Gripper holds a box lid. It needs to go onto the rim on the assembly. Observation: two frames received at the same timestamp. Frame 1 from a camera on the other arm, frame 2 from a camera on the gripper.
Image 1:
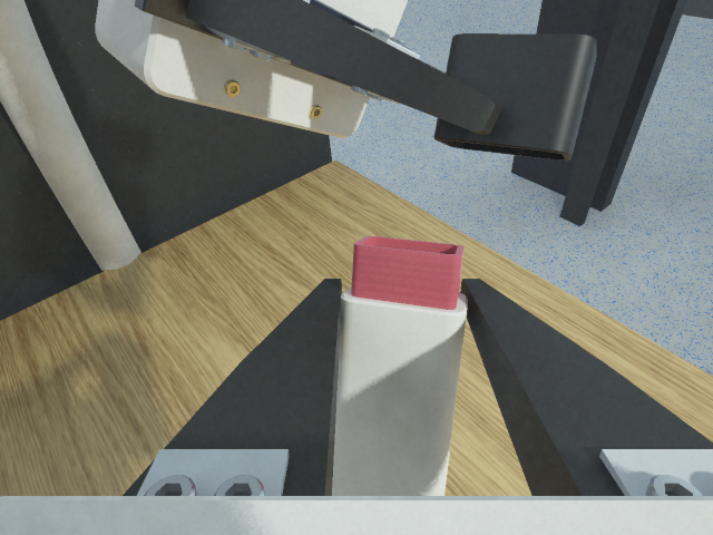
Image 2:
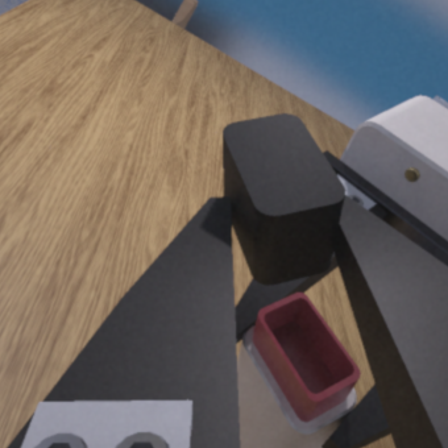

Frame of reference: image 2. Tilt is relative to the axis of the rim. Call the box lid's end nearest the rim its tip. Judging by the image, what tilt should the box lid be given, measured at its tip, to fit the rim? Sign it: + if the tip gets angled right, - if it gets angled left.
-6°
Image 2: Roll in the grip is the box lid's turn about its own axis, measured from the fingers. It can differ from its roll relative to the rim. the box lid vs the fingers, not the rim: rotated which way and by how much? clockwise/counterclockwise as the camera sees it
counterclockwise, 15°
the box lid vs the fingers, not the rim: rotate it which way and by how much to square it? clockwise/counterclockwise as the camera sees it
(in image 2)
clockwise, 15°
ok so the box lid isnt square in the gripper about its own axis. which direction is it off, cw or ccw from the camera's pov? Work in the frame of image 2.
ccw
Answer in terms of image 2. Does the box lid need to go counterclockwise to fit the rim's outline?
Yes
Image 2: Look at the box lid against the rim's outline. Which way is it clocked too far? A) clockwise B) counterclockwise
A
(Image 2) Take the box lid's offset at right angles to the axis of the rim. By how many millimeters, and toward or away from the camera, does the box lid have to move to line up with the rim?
10.4 mm toward the camera.
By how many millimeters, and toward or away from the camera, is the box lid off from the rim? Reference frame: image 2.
10.4 mm away from the camera.
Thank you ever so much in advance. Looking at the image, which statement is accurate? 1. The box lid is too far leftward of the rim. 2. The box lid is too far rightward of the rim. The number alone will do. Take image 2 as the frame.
1
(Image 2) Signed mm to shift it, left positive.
-14.7 mm
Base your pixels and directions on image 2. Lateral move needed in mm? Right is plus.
14.7 mm
